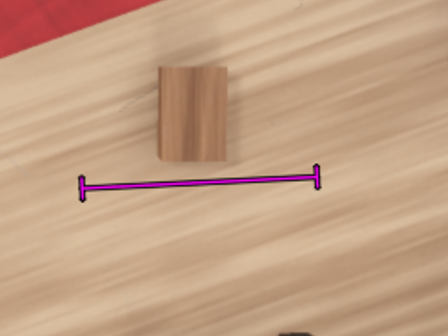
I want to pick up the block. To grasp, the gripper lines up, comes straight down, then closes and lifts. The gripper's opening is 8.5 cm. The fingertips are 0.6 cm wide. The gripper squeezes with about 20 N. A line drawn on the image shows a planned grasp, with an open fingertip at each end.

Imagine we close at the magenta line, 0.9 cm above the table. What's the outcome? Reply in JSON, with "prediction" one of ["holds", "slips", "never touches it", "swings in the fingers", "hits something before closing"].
{"prediction": "never touches it"}
